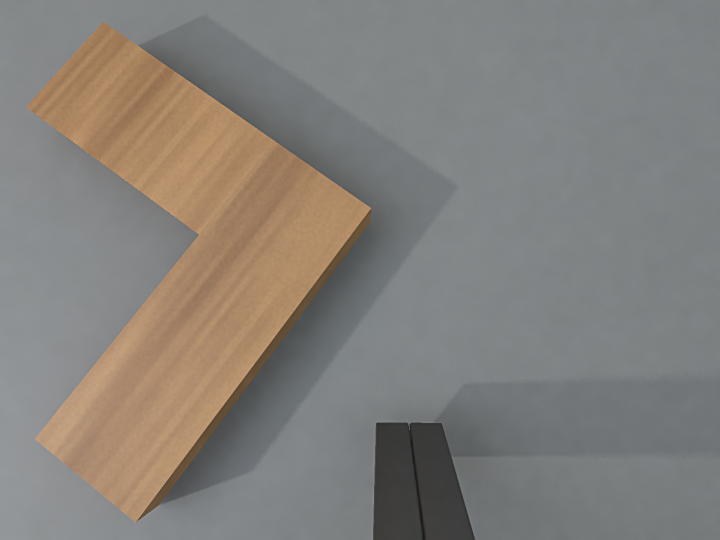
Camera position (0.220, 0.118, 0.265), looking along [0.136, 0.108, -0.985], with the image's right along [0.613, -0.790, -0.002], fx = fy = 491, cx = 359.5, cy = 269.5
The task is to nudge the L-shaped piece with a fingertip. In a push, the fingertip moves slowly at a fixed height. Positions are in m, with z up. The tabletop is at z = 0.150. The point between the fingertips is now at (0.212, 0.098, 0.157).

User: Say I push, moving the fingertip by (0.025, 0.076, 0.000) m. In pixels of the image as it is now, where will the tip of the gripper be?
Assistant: (210, 151)

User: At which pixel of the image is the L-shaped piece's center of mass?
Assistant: (193, 245)

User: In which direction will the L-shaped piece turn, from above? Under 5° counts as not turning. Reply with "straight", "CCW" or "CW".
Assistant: CCW
